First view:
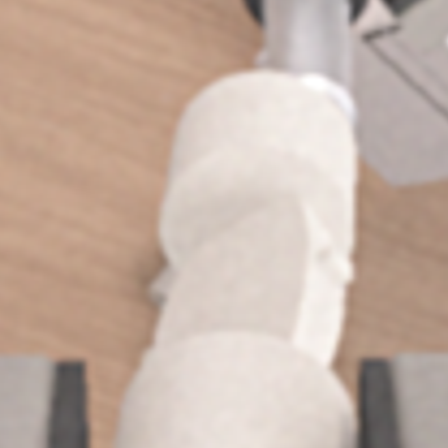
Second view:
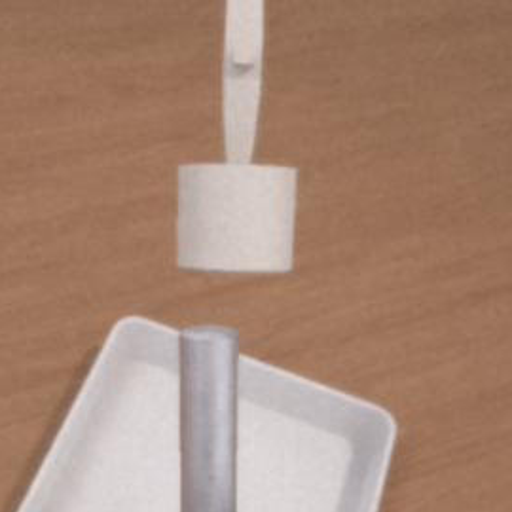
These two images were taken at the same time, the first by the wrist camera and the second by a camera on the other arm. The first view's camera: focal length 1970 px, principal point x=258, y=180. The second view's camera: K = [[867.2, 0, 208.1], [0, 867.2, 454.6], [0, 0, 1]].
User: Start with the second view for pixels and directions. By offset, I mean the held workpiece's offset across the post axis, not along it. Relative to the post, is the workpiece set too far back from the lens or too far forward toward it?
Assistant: Too far back from the lens, 1.8 mm.
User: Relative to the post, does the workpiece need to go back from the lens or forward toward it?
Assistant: Forward toward the lens, 1.8 mm.
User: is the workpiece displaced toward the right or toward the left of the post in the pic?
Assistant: toward the right
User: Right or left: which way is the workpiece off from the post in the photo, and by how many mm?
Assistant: Right, 2.6 mm
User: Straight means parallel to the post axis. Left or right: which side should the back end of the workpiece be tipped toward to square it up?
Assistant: Left
